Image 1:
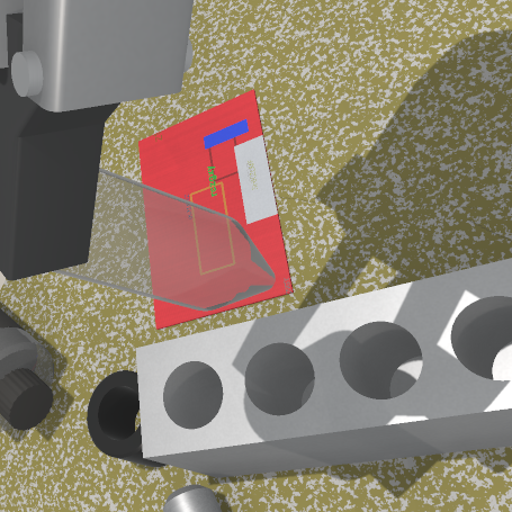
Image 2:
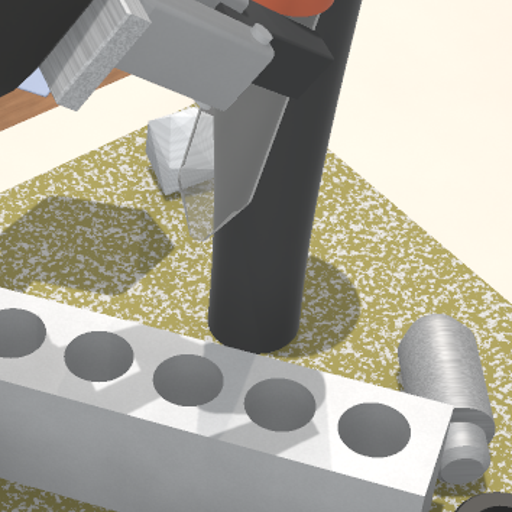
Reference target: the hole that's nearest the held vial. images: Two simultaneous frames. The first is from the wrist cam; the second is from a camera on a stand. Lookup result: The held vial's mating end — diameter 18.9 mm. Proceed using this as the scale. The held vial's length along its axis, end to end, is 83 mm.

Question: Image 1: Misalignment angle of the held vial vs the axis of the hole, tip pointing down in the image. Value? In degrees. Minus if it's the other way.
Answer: -3
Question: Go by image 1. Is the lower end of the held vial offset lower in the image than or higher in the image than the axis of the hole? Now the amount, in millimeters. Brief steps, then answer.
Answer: Tip at (265, 279), hole at (379, 359)
Gap along the axis ≈ 57.8 mm
Pushed straight in, it lands at (370, 348)
Its miss has a component of 12.6 px up in the image
Scale that way ≈ 3.97 px/mm
Offset = 12.6 / 3.97 = 3.2 mm
Answer: 3.2 mm higher
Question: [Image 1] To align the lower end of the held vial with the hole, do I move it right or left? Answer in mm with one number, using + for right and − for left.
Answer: 1.4
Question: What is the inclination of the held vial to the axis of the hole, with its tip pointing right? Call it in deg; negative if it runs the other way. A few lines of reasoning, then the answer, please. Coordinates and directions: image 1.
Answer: Tip at (265, 279)
30 mm back along its center line: (161, 246)
If it were straight, that would be at (187, 228)
The difference has a component of 30.0 px left
At about 5.12 px/mm, that's 30.0 / 5.12 = 5.9 mm
Its tail end leans asin(5.9 / 30) = 11° that way, so its tip points right
Answer: 11
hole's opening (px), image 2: (188, 380)
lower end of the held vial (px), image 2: (198, 234)
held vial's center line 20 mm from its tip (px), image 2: (218, 175)
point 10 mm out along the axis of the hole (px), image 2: (189, 355)
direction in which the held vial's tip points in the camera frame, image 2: [-0.18, 0.60, 0.78]
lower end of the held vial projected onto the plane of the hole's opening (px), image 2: (189, 389)
